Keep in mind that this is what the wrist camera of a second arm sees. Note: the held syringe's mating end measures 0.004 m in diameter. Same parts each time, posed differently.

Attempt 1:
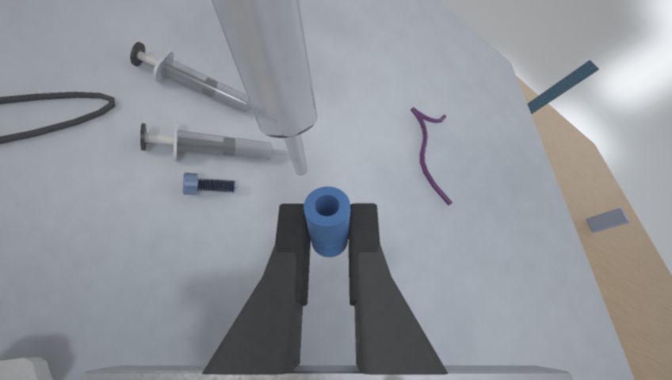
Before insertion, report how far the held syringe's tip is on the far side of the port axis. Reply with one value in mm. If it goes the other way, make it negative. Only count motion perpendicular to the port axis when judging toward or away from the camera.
5
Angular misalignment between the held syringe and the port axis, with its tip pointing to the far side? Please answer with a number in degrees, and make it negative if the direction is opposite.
-7

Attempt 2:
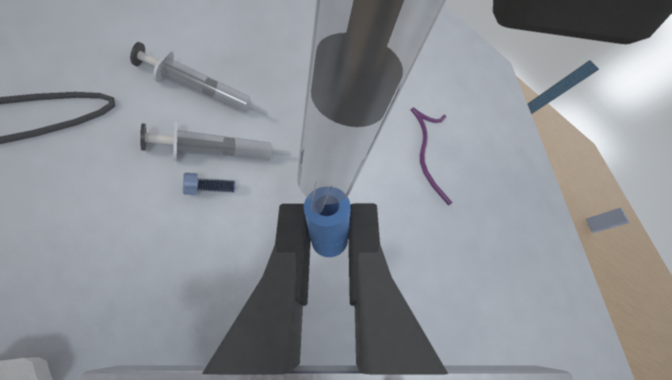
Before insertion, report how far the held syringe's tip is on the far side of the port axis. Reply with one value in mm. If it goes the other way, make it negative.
-2
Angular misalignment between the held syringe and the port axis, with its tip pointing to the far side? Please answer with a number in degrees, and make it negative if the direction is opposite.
7

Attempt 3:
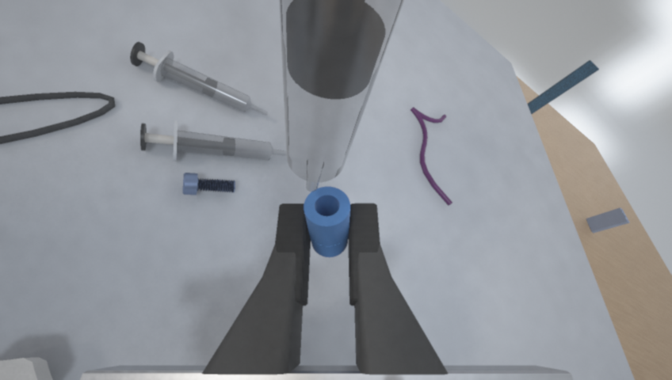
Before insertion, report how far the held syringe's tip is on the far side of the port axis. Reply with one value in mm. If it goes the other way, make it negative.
3
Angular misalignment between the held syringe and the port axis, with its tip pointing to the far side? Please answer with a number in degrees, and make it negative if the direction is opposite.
12
